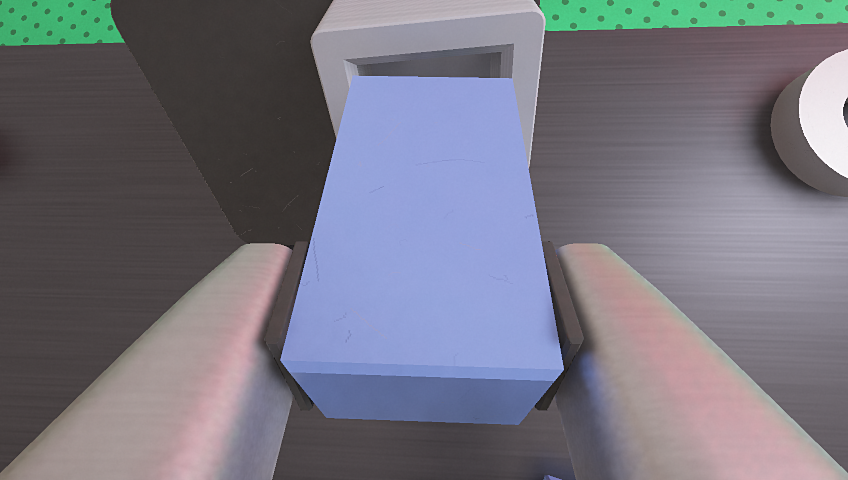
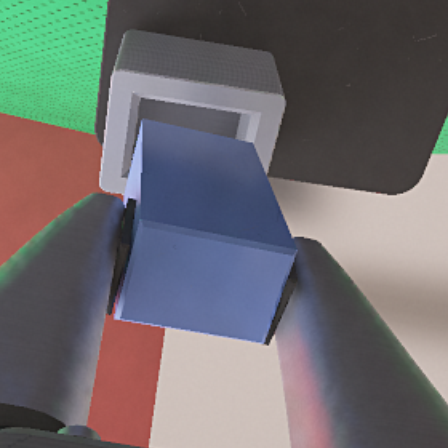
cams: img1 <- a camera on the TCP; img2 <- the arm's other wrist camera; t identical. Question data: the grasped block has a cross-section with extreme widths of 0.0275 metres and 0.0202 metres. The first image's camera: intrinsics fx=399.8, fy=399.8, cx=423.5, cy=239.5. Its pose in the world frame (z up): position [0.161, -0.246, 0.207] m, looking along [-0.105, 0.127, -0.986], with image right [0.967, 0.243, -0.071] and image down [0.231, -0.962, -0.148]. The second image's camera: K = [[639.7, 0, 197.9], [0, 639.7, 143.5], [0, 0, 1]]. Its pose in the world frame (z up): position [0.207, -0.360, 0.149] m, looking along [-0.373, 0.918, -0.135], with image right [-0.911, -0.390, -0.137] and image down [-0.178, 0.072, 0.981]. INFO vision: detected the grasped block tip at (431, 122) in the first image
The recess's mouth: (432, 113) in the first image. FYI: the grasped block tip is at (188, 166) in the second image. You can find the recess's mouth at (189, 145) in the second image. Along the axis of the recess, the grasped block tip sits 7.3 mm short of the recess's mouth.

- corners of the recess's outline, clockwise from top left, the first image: (355, 69), (502, 55), (498, 151), (374, 161)
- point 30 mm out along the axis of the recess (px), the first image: (435, 204)
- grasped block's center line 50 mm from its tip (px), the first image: (422, 385)
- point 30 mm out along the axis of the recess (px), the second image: (187, 214)
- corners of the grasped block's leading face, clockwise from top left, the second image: (145, 121), (248, 144), (228, 209), (128, 189)
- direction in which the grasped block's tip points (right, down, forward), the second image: [-0.07, -0.37, 0.93]
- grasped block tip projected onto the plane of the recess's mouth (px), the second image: (188, 151)
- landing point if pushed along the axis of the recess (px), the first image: (431, 105)
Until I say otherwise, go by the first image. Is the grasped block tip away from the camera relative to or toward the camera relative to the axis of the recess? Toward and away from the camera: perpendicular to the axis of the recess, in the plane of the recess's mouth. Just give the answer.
toward
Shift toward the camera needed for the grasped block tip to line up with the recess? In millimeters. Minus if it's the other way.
-2
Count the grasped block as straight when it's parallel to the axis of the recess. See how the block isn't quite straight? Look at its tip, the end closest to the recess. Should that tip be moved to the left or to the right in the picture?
Left
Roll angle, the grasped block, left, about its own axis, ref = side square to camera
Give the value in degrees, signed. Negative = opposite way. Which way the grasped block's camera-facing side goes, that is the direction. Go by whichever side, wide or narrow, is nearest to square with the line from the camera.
1
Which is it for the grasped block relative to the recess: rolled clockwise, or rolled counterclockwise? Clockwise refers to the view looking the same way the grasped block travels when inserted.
clockwise
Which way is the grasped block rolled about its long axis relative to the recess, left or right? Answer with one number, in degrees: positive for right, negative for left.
5
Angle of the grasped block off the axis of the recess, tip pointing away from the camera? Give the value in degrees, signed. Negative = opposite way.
-9
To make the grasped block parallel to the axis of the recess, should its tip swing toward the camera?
no
